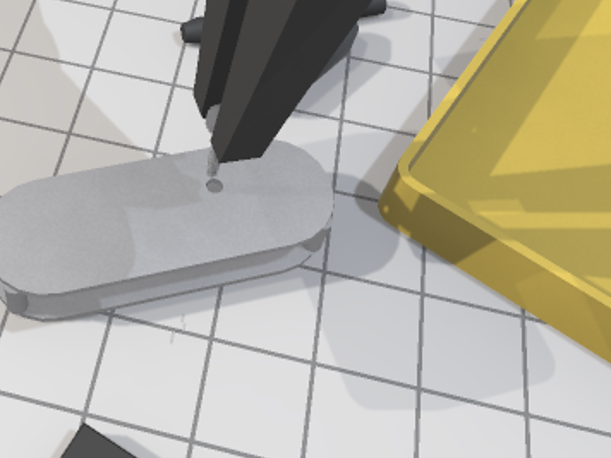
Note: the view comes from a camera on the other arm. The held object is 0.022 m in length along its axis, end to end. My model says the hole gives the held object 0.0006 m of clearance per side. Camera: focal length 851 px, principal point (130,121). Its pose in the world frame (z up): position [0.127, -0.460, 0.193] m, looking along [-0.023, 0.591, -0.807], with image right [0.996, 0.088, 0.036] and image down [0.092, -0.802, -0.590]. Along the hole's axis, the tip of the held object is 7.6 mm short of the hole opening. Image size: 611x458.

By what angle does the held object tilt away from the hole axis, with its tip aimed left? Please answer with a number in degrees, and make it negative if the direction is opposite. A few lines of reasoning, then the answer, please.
Tip at (211,172)
10 mm back along its center line: (216,148)
If it were straight, that would be at (216,148)
The difference has a component of 0.0 px right
At about 4.39 px/mm, that's 0.0 / 4.39 = 0.0 mm
Its rear end leans asin(0.0 / 10) = 0° that way
Answer: 0

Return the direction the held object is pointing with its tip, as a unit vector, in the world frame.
[0.00, 0.00, -1.00]

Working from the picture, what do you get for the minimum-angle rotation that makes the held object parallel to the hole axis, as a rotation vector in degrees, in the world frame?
[0, 0, 0]
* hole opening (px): (214,185)
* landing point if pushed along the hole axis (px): (208,189)
